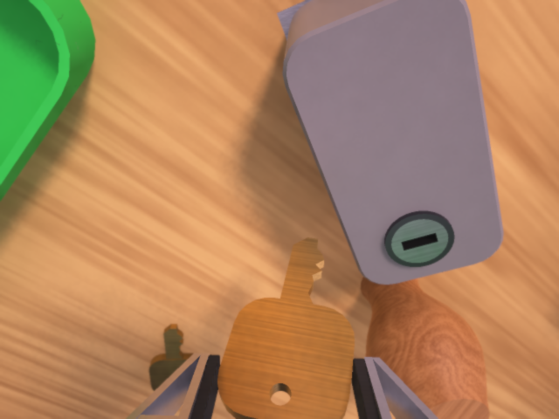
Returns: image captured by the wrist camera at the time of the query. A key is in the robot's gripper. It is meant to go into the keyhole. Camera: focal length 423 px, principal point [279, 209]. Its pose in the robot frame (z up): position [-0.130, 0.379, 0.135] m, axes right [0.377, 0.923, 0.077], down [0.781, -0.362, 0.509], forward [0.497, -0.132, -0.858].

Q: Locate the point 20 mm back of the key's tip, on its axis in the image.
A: [298, 311]
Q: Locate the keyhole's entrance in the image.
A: [419, 241]
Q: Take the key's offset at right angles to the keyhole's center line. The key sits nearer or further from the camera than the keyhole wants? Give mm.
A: Nearer, 11.8 mm.
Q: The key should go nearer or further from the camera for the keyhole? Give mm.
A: Further, 11.8 mm.
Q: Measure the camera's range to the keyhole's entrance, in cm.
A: 11.9 cm
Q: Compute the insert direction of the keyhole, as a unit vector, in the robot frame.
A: [0.00, 0.14, -0.99]
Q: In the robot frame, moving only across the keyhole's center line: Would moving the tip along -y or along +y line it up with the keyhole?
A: +y
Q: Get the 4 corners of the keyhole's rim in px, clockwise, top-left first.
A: [401, 241], [435, 232], [438, 241], [403, 250]
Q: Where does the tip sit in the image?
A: [312, 241]
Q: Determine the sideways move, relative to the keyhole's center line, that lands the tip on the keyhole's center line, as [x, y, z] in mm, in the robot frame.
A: [15.0, 24.5, 3.4]
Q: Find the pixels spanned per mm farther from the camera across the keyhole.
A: 2.9
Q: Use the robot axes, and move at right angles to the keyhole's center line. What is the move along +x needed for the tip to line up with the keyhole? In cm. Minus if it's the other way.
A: 1.50
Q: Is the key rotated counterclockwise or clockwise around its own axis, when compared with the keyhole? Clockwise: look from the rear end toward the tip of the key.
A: Clockwise
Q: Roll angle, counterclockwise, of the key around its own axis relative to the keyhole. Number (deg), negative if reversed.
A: -22.3
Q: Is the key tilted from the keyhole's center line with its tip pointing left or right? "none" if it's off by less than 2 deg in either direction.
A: Right
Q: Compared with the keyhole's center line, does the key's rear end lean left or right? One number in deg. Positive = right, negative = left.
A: -11.7
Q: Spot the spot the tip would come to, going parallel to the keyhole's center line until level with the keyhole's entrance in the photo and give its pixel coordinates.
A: [312, 224]
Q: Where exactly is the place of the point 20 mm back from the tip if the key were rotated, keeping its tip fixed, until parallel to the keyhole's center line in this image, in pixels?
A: [313, 300]
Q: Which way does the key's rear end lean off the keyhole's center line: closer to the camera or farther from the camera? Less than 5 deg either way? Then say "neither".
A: Farther
